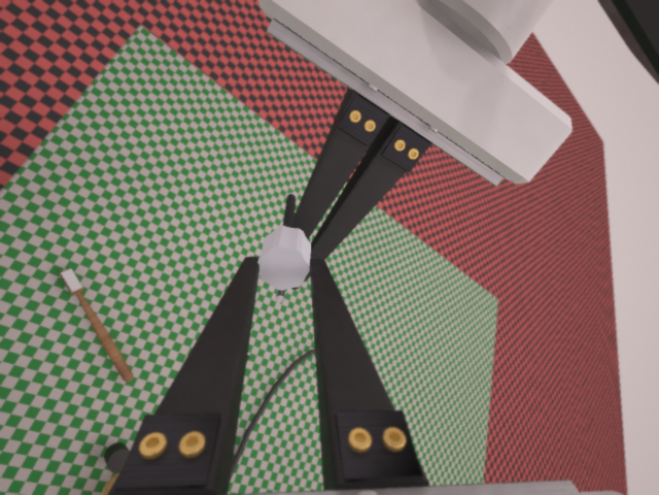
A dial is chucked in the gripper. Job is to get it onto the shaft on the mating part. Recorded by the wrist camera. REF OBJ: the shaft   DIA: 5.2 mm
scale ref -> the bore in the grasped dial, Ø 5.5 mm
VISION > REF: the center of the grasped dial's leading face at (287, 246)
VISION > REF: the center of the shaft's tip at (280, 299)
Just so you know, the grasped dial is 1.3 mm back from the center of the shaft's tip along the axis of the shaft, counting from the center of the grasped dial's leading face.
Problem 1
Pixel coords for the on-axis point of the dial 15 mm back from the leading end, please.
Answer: (284, 261)
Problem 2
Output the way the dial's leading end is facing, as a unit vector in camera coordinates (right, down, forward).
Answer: [-0.02, -0.48, 0.88]
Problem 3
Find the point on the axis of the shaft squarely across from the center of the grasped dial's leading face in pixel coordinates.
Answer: (279, 300)
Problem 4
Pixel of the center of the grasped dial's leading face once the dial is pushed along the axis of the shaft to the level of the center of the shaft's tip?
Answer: (287, 245)
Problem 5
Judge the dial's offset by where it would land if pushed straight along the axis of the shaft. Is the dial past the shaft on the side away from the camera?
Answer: No
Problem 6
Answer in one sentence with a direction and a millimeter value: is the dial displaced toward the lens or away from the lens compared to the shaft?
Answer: It is displaced 35.0 mm toward the lens.
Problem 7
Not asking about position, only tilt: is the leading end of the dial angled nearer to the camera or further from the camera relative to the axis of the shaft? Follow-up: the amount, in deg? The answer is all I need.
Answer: 1° nearer
